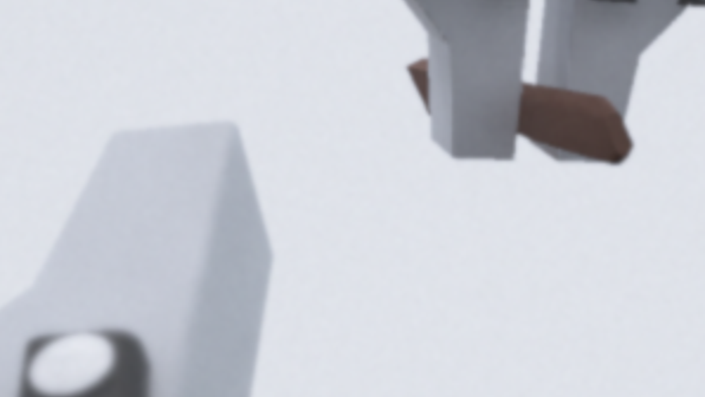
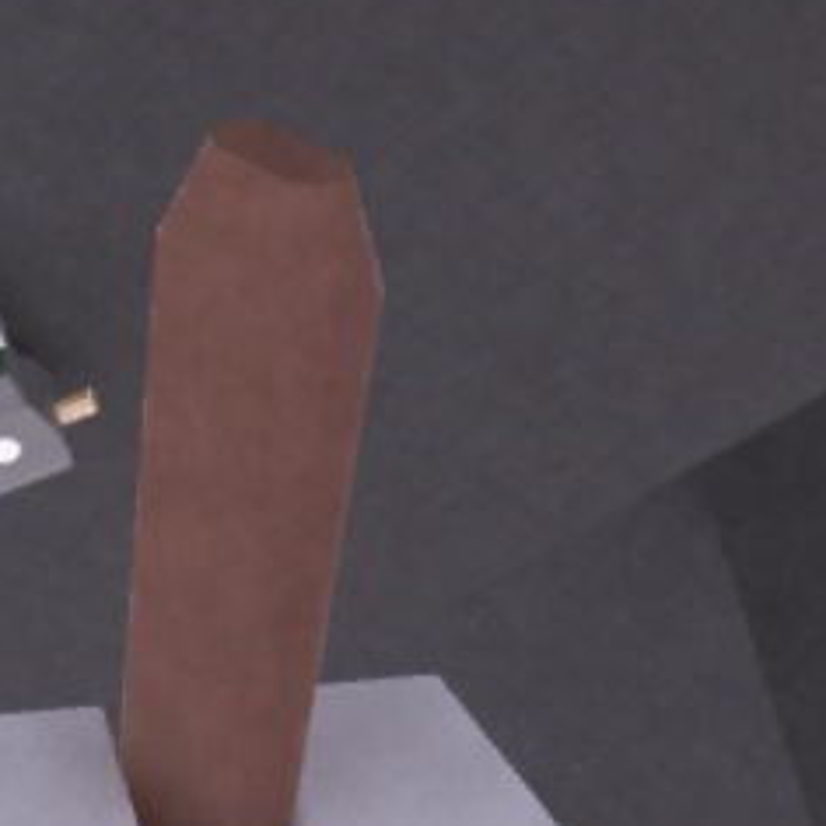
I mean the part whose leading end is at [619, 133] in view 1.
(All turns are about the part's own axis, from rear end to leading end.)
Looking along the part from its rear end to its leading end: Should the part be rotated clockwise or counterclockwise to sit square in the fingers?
counterclockwise

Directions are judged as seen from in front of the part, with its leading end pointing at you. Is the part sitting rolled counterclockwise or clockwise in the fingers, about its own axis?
counterclockwise

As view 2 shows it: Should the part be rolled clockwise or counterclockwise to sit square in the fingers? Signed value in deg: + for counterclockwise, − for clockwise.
-29

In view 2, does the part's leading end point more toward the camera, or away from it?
toward

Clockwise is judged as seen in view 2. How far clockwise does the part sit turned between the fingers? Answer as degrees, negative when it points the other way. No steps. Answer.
-29
